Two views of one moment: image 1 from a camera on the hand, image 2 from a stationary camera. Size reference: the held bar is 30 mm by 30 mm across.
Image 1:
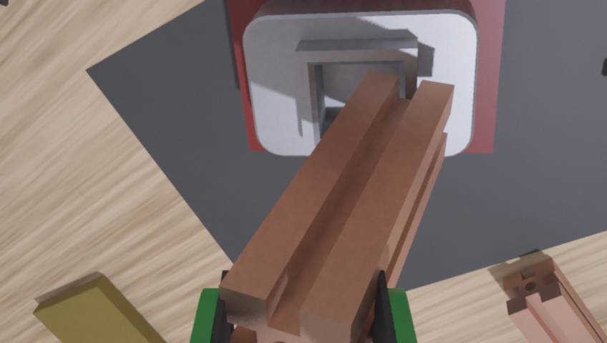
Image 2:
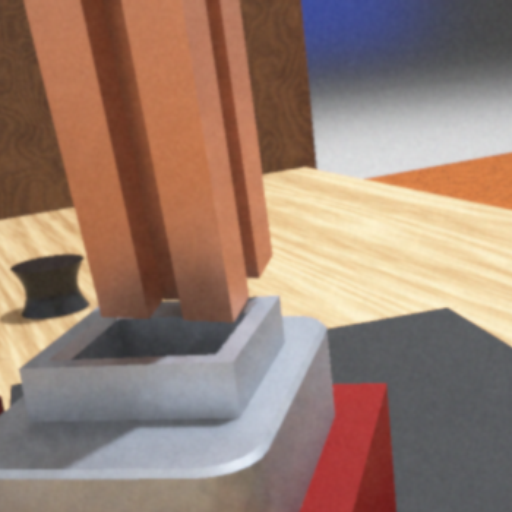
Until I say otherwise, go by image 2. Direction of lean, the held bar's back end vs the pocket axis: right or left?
Left
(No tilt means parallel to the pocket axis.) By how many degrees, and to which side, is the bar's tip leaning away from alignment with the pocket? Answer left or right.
2 degrees, right
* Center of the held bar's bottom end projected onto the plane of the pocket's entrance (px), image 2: (192, 303)
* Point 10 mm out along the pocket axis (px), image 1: (354, 117)
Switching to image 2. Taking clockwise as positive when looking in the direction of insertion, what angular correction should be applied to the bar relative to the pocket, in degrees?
-5°
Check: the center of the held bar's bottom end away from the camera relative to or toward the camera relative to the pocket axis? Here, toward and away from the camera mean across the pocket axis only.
Away
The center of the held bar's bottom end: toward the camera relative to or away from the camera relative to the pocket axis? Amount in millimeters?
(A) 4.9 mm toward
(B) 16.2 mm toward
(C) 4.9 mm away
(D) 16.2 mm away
D
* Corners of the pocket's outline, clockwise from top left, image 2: (61, 356), (116, 310), (246, 304), (209, 351)
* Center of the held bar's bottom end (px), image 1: (407, 115)
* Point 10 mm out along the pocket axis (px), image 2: (151, 282)
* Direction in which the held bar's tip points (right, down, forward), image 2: [0.12, 0.84, 0.52]
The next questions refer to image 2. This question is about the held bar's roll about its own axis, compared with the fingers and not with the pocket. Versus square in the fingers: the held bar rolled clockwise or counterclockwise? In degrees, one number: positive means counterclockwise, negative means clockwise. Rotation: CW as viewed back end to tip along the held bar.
+1
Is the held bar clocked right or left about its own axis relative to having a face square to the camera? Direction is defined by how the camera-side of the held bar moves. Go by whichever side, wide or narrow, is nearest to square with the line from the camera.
Left
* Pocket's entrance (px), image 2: (158, 329)
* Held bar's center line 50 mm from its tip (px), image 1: (365, 195)
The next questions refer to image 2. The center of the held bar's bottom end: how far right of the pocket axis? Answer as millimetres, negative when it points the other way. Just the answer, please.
+8.0
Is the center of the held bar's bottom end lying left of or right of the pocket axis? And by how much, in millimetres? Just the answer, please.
Right, 8.0 mm
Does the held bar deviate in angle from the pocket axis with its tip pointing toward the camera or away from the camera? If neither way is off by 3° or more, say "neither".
Away
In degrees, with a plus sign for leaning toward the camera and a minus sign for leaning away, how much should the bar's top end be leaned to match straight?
-13°
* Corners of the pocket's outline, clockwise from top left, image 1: (313, 67), (399, 65), (399, 141), (319, 141)
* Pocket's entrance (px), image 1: (357, 105)
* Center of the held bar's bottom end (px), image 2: (190, 285)
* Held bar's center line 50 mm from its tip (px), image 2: (148, 59)
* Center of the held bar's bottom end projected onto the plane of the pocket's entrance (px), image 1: (407, 110)
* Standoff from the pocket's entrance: 4.2 mm
